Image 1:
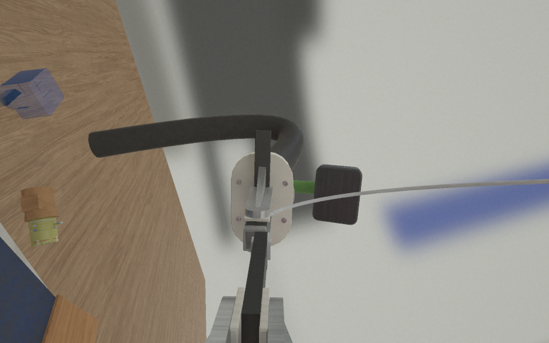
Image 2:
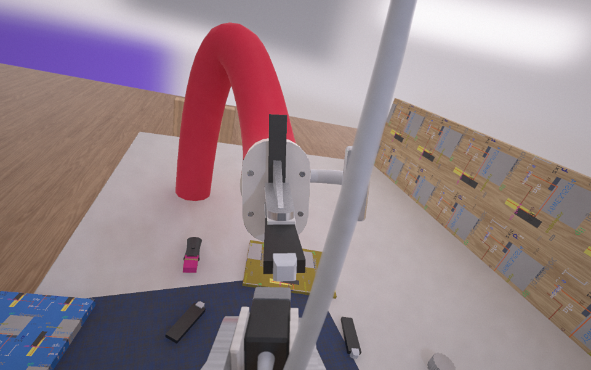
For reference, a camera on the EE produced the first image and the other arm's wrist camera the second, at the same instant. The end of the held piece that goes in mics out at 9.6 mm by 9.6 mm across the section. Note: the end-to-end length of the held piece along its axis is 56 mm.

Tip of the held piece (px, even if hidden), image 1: (261, 242)
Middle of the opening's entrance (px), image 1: (254, 240)
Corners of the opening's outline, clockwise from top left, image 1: (245, 231), (263, 232), (263, 249), (245, 248)
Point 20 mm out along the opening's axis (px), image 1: (251, 257)
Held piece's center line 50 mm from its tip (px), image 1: (252, 320)
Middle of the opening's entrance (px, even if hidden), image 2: (273, 302)
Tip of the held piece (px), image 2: (285, 273)
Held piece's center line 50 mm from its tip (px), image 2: (279, 226)
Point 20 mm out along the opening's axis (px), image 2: (276, 272)
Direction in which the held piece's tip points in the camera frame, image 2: [0.11, 0.25, -0.96]
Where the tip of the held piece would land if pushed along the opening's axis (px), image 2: (284, 292)
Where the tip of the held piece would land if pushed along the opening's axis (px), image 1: (262, 233)
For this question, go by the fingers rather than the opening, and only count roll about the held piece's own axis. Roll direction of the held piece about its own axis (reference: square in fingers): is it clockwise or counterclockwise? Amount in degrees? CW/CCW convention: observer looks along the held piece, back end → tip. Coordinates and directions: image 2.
0.0°
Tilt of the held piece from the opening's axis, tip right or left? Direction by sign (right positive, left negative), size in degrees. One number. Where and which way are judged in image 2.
5.9
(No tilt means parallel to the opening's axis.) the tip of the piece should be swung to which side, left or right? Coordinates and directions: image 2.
left
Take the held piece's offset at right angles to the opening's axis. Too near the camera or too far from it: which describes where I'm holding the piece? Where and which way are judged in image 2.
Too near the camera.
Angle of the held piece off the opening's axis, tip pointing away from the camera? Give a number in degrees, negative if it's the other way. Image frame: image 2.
-1.2
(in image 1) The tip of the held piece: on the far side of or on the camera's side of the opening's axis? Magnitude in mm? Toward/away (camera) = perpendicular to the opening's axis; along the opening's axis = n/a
Camera's side, 4.5 mm
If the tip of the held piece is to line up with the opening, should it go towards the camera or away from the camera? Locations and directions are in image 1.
Away
